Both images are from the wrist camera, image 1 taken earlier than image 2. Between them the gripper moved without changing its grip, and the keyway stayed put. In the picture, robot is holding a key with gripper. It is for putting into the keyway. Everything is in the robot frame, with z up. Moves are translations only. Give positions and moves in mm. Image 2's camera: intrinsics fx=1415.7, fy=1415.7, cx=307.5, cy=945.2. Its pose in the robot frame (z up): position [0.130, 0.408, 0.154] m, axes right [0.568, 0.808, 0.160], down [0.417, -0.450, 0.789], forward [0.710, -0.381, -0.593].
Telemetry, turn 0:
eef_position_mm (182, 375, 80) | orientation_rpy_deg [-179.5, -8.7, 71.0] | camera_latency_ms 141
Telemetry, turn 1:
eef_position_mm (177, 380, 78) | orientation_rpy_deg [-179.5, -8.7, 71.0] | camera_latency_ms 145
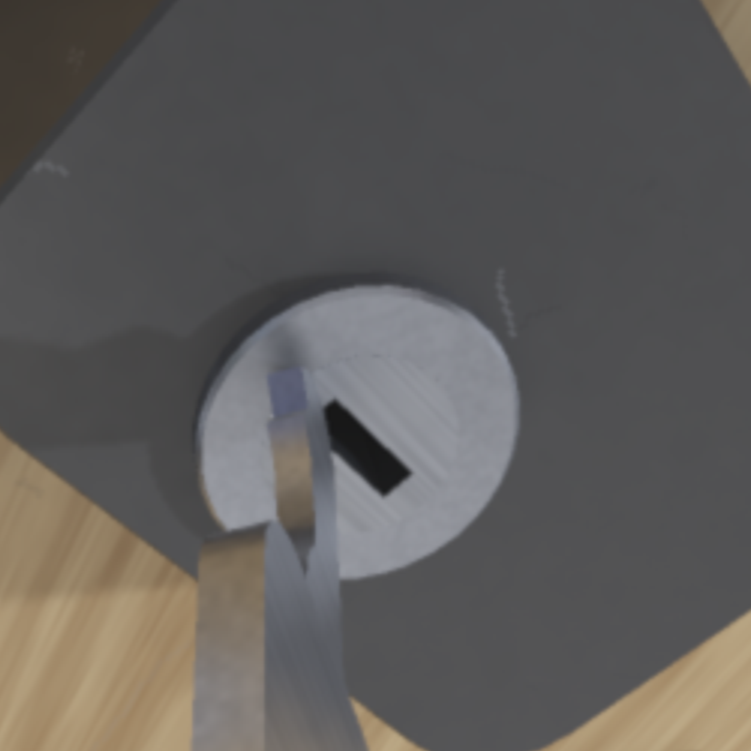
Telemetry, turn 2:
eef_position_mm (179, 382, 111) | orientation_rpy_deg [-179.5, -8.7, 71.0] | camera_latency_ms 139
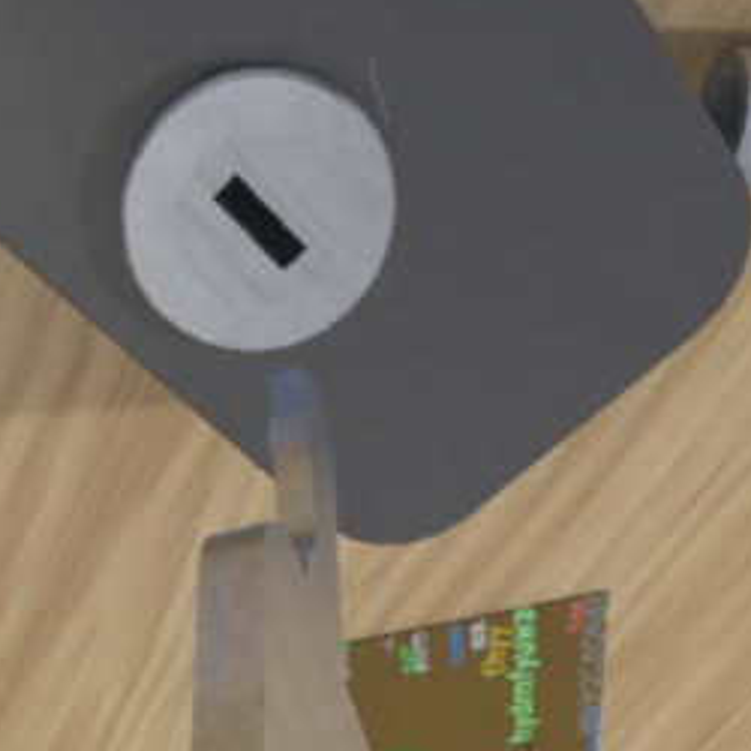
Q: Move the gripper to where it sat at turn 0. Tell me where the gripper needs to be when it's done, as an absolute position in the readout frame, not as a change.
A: (182, 375, 80)
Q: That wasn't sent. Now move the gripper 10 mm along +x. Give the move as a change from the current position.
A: (10, 0, 0)
